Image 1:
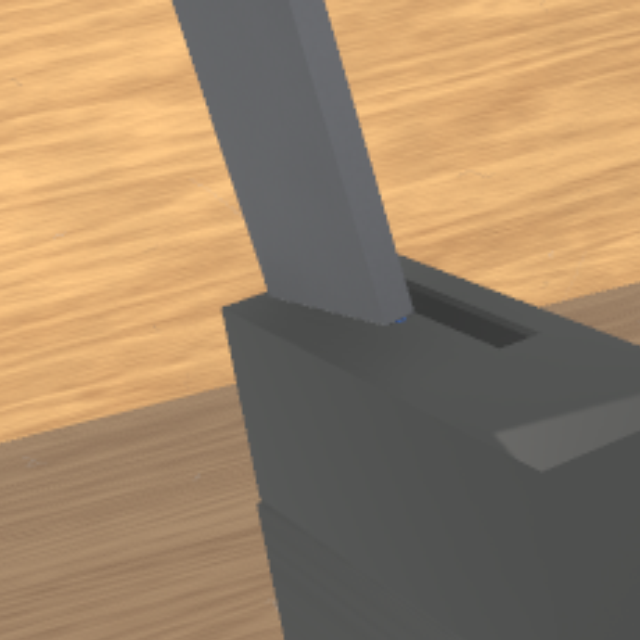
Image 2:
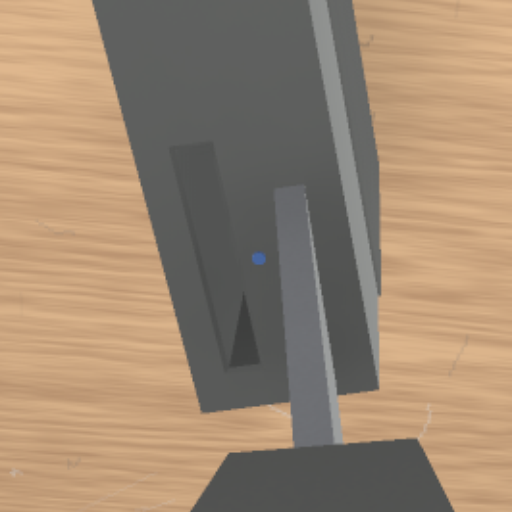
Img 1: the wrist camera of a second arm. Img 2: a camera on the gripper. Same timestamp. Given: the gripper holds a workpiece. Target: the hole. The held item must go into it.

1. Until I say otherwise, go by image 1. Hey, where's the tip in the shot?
[337, 305]

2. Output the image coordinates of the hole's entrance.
[436, 306]

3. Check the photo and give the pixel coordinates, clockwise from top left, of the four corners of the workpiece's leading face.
[269, 297], [295, 286], [414, 313], [385, 326]

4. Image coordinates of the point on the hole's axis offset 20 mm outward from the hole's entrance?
[417, 156]

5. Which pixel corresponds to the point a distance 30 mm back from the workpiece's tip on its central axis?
[265, 75]

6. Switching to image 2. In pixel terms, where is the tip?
[306, 289]

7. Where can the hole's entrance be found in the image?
[219, 263]

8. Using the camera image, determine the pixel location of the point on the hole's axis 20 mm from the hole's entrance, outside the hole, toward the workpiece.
[202, 331]

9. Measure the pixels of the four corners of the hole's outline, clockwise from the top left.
[173, 150], [208, 145], [260, 365], [228, 370]

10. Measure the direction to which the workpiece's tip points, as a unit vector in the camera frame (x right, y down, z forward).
[-0.13, -0.57, 0.81]

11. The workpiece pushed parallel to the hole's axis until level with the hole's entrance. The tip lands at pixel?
[307, 280]

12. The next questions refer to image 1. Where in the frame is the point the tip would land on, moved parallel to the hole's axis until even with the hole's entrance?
[340, 325]

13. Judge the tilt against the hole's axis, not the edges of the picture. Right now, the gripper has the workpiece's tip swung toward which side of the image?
Right

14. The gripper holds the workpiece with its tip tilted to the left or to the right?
The tip is tilted to the right.

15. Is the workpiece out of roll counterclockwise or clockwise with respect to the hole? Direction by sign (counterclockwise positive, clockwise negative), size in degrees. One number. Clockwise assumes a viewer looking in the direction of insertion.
-2

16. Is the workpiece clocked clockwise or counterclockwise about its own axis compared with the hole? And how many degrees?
clockwise, 2°

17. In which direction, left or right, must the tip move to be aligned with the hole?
right

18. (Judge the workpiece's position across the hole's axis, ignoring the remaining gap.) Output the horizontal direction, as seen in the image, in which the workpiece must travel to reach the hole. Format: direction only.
right

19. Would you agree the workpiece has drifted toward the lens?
Yes

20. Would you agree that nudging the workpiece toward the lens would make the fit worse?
Yes

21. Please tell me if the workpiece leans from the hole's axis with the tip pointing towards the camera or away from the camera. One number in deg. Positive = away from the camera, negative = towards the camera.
-5

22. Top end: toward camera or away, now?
away

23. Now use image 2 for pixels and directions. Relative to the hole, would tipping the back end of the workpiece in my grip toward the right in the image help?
No

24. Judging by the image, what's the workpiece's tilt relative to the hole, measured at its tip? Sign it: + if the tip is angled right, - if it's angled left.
-7°
